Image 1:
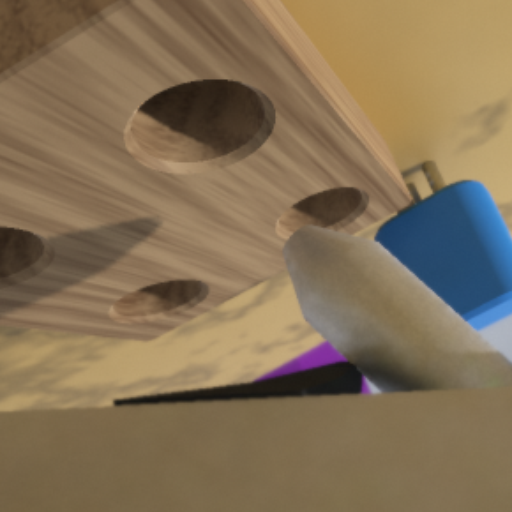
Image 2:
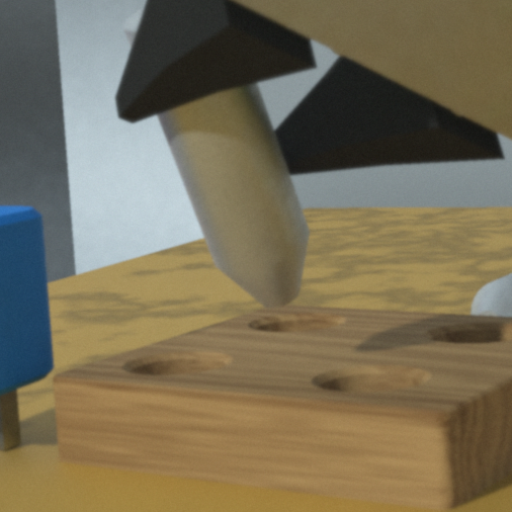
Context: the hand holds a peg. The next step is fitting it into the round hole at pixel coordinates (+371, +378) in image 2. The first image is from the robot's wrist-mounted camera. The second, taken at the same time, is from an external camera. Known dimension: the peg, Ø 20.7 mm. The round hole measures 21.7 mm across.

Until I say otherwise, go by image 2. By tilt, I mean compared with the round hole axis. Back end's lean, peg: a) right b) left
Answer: b
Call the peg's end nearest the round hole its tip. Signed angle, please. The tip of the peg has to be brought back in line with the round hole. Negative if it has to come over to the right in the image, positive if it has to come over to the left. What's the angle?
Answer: 14.8°
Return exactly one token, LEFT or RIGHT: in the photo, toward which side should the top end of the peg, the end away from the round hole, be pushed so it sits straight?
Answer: RIGHT
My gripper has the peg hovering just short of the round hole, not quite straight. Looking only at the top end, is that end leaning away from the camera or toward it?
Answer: Toward the camera.
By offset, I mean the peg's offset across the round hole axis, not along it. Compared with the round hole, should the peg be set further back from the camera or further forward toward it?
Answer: Further forward
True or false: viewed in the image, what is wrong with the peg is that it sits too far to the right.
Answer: False
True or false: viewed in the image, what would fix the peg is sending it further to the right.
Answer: True
